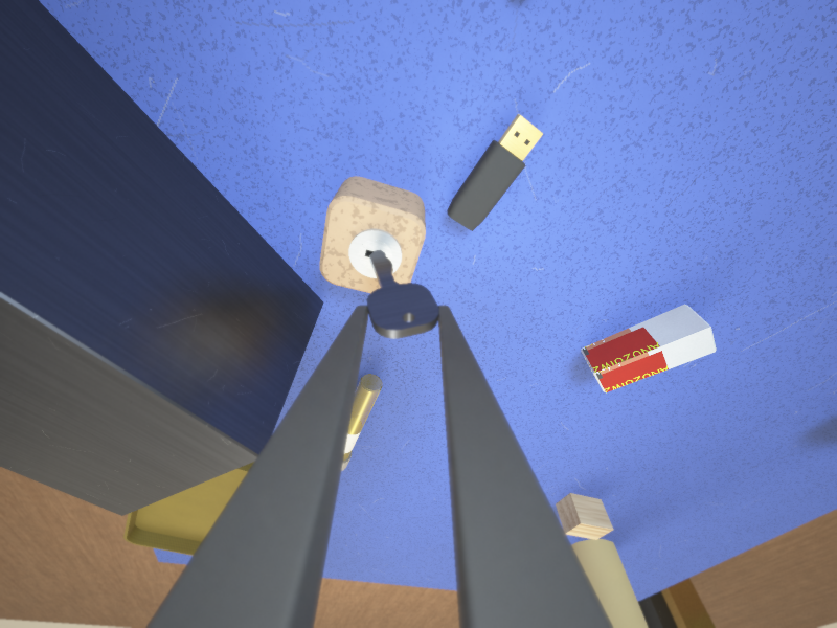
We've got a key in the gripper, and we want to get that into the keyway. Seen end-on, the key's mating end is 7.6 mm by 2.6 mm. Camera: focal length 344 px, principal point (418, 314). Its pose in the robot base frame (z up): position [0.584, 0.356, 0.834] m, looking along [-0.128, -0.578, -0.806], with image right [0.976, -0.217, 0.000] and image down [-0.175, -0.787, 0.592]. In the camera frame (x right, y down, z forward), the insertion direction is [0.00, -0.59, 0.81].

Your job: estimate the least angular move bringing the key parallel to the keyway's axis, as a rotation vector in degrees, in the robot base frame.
[-10, -17, 0]
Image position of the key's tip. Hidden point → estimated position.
(377, 253)
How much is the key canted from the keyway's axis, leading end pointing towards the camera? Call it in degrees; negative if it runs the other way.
1.2
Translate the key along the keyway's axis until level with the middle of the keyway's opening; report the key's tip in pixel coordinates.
(378, 250)
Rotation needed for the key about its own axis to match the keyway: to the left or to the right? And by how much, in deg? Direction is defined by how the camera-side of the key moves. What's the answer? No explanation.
right, 16.4°
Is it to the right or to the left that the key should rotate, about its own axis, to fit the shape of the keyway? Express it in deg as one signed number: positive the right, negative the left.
16.4
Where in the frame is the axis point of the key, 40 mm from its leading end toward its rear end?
(407, 319)
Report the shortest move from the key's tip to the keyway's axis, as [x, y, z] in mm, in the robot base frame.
[-1.6, -1.7, 0.0]
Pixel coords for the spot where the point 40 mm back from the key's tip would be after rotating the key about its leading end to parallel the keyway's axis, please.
(364, 312)
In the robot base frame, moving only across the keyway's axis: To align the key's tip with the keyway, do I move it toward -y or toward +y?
-y
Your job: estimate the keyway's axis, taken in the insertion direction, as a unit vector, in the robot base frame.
[0.00, 0.00, -1.00]
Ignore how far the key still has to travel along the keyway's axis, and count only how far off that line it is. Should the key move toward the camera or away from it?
away
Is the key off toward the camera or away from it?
toward
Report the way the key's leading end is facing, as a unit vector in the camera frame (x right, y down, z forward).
[-0.32, -0.64, 0.70]
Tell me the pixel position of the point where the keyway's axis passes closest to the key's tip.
(374, 257)
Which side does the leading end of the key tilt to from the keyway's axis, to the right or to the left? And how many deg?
left, 19.4°
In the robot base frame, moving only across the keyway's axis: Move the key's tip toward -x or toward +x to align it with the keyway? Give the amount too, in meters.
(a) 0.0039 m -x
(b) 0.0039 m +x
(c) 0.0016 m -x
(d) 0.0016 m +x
c
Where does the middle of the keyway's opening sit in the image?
(375, 255)
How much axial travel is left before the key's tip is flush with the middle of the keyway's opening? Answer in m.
0.0019 m
